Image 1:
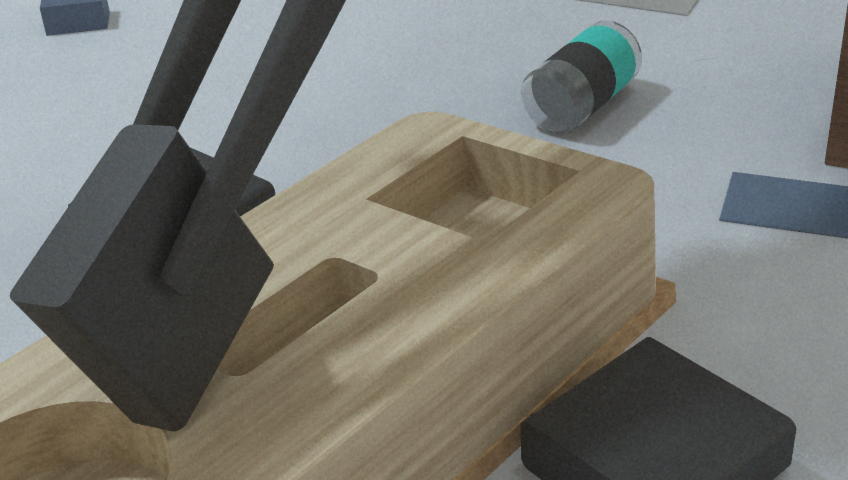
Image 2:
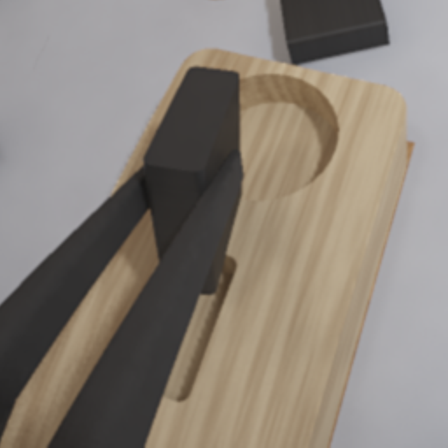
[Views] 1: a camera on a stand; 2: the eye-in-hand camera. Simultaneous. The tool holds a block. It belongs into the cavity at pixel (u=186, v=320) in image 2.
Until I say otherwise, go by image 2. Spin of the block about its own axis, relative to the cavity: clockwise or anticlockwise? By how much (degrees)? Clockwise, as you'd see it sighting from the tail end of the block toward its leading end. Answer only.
13° anticlockwise
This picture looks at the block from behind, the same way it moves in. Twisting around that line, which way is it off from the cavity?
Counterclockwise.
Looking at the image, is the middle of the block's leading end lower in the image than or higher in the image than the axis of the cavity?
higher
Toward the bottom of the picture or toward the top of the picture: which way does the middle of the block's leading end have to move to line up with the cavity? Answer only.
down
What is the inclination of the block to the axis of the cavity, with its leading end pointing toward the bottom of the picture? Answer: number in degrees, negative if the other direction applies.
21
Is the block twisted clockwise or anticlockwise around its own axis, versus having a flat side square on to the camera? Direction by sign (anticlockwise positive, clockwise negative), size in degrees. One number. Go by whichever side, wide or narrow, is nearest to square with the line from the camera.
-17
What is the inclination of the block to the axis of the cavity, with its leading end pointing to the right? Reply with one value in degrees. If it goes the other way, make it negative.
-5
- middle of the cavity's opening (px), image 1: [288, 313]
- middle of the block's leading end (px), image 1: [203, 338]
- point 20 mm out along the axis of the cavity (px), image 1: [273, 240]
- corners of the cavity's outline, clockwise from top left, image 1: [185, 353], [332, 254], [384, 275], [238, 380]
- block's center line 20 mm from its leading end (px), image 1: [156, 283]
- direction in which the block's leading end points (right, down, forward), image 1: [0.36, 0.62, 0.69]
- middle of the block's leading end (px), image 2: [204, 235]
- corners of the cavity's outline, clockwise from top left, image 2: [188, 242], [240, 258], [186, 405], [130, 383]
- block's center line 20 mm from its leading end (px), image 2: [199, 183]
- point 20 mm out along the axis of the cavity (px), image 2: [164, 296]
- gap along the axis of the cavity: 9 mm
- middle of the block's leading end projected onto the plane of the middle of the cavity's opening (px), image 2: [211, 247]
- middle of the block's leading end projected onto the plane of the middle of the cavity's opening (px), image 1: [211, 370]
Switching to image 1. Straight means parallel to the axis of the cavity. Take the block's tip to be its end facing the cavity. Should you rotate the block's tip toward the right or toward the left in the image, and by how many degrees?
Toward the left, 18°
